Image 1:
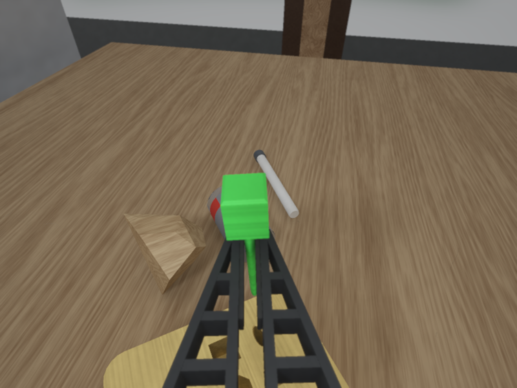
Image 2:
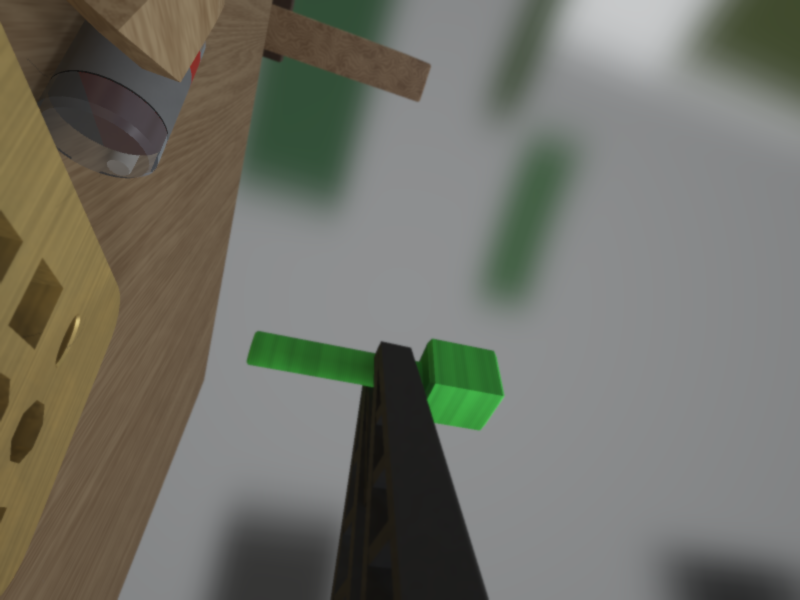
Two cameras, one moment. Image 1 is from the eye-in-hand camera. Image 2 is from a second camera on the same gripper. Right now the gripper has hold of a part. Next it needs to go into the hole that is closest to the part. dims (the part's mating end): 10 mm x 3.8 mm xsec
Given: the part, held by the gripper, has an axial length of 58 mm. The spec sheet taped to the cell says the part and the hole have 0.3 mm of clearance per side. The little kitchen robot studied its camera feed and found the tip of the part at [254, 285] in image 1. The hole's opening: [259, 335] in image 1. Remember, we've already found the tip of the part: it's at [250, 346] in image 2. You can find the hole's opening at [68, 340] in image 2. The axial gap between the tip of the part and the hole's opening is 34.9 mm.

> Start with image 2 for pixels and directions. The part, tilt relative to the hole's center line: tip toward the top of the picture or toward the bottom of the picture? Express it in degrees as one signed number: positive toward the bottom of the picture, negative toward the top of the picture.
+0.9

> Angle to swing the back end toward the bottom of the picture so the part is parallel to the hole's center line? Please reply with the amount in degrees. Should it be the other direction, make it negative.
+0.9

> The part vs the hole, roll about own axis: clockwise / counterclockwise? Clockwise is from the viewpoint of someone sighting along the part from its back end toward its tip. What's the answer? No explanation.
clockwise

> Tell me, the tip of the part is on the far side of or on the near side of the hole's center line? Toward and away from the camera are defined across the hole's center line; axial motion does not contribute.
far side

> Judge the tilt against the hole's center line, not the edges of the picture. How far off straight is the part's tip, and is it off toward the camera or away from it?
3.7°, away from the camera

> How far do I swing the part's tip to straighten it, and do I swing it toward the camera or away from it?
3.7°, toward the camera
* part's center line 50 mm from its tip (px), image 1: [245, 204]
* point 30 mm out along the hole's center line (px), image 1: [260, 303]
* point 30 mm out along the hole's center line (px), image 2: [221, 368]
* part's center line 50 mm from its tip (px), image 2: [459, 385]
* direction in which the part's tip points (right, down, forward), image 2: [-0.96, -0.20, -0.18]
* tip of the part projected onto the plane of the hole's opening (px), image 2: [80, 312]
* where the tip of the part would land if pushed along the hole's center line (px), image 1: [254, 324]

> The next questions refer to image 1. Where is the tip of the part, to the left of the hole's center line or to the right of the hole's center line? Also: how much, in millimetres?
left, 2.6 mm

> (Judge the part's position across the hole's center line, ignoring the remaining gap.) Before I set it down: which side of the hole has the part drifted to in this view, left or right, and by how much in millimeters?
Left, 2.6 millimeters

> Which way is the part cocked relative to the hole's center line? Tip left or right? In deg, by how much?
right, 3.3°

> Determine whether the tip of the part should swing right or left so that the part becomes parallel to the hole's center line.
left
